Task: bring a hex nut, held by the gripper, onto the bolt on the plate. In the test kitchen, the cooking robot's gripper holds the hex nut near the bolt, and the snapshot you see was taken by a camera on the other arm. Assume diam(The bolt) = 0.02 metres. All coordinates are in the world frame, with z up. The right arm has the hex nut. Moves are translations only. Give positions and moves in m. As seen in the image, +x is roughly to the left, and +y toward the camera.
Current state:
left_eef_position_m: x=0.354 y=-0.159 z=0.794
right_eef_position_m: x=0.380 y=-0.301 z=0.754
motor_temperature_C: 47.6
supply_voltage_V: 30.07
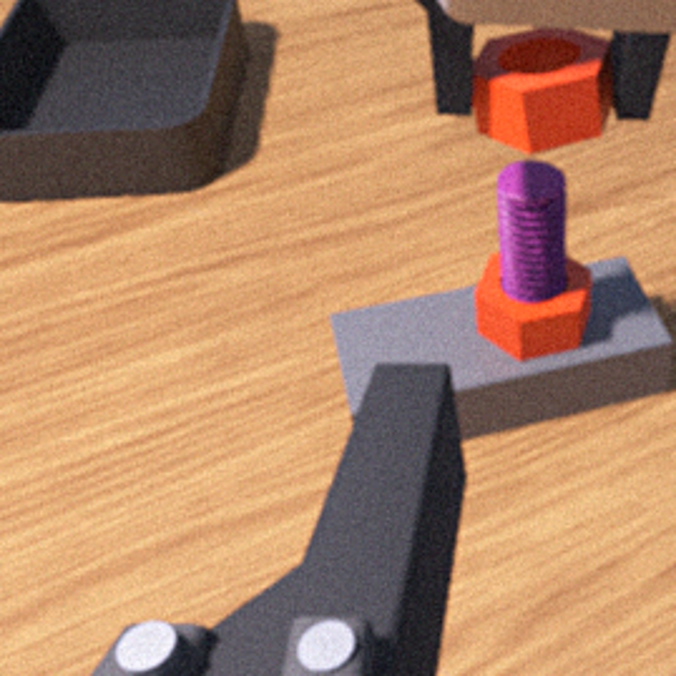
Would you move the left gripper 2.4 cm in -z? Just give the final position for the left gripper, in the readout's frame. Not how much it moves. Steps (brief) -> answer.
Now at x=0.354 y=-0.159 z=0.794
Move by x=0.000 y=0.000 z=-0.024
x: 0.354 + 0.000 = 0.354
y: -0.159 + 0.000 = -0.159
z: 0.794 - 0.024 = 0.770
Answer: x=0.354 y=-0.159 z=0.770
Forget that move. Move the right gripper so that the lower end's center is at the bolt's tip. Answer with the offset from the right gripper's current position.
x=0.005 y=-0.006 z=-0.024
